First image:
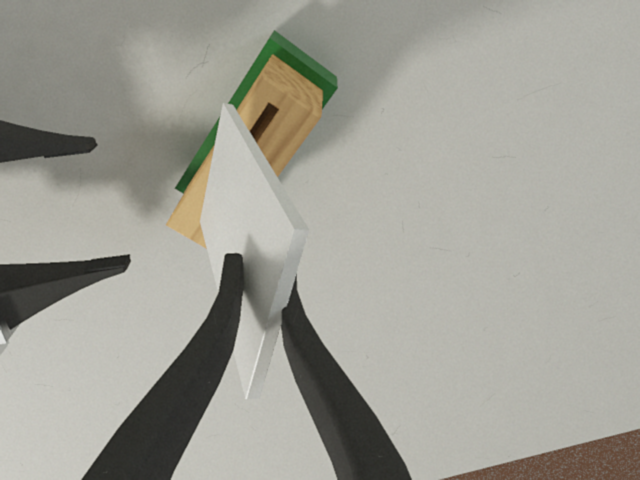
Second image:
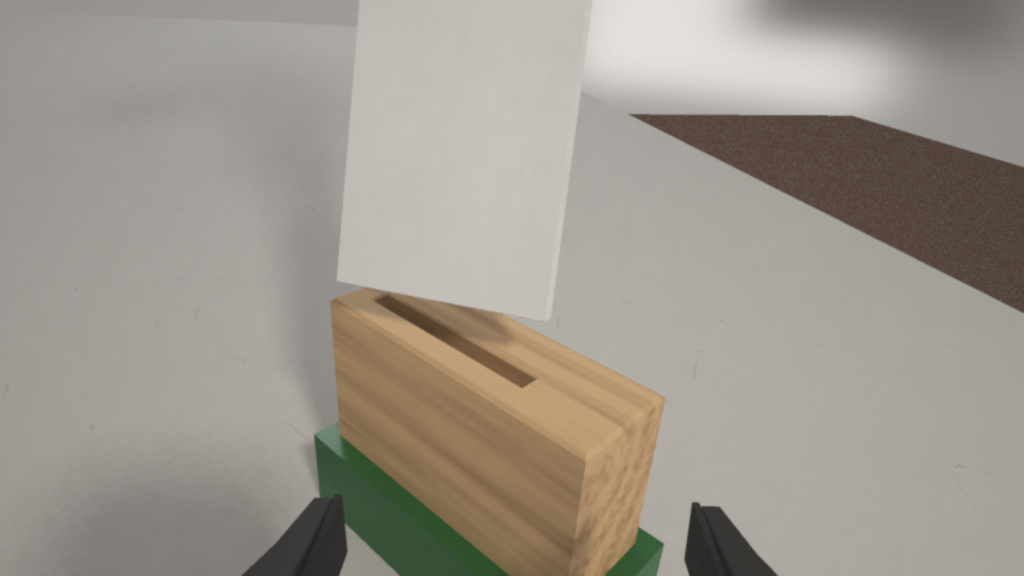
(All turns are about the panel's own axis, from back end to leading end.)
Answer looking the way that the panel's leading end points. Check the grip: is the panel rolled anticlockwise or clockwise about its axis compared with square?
clockwise
